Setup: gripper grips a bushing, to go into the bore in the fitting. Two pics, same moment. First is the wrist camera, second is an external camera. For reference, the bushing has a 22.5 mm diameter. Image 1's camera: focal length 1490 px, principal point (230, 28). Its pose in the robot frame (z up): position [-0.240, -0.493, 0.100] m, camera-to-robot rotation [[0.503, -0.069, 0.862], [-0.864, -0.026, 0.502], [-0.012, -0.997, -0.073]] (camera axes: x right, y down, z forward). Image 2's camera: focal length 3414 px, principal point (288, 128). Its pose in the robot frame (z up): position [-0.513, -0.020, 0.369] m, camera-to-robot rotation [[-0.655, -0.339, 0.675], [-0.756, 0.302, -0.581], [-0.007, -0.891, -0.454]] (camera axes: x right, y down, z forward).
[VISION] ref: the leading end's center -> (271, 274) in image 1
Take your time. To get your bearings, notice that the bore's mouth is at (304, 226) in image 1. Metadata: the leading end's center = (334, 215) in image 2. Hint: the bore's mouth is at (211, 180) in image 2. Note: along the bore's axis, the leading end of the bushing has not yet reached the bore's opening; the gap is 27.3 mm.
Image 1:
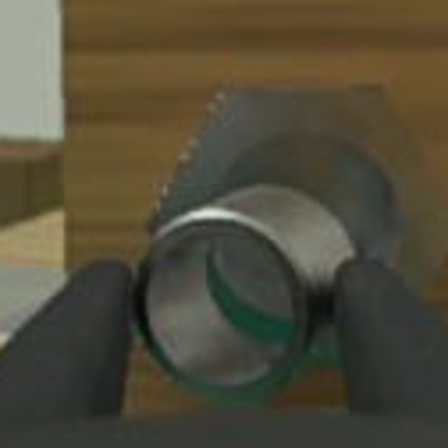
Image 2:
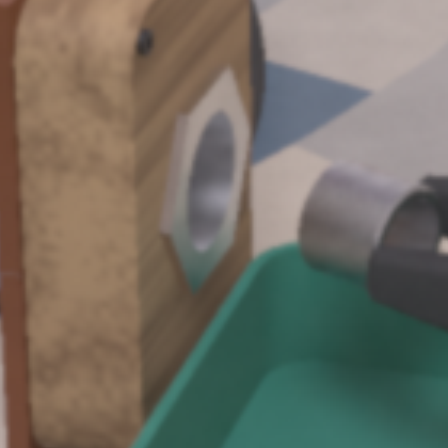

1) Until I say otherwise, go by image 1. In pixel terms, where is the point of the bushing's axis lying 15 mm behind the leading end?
(228, 301)

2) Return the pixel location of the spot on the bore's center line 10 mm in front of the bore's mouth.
(308, 241)

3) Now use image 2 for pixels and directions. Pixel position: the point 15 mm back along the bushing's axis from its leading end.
(396, 237)

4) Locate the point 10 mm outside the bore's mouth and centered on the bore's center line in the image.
(259, 188)

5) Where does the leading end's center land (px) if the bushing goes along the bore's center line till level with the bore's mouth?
(201, 194)

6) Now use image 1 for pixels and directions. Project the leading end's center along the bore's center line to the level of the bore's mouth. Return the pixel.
(265, 228)

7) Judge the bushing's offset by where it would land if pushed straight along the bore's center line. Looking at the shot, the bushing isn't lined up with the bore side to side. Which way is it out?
Left

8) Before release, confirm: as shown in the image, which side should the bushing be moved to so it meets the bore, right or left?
Right

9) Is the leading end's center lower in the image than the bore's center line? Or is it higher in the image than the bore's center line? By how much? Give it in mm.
lower, 0.3 mm

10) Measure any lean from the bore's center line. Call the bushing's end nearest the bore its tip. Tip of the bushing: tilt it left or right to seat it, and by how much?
Left by 21°

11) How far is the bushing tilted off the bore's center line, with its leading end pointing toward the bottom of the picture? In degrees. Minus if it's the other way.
1

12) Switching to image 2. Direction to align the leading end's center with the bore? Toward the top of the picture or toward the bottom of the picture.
up

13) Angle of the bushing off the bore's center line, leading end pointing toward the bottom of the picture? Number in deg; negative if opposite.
-9

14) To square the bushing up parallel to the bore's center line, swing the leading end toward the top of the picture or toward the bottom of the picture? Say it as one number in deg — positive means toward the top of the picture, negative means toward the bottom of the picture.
-9
